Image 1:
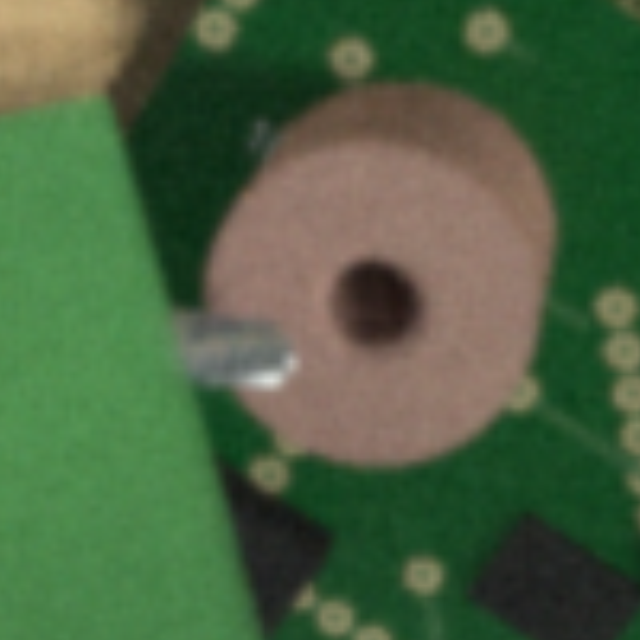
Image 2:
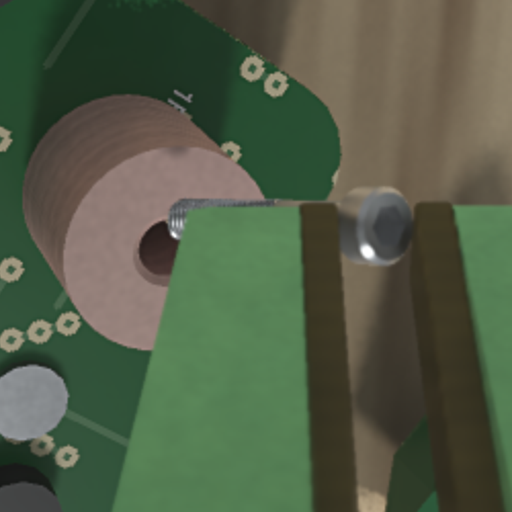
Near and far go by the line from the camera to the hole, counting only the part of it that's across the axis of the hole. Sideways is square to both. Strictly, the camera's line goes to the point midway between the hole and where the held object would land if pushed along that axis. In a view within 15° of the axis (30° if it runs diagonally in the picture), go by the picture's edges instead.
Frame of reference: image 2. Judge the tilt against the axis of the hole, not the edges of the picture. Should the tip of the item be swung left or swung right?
It should be swung right.

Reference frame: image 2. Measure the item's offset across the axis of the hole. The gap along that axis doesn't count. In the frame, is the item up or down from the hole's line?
It's up from the line in the frame.

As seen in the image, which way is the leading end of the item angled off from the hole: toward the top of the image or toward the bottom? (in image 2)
bottom

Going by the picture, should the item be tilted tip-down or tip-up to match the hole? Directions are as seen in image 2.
tip-up
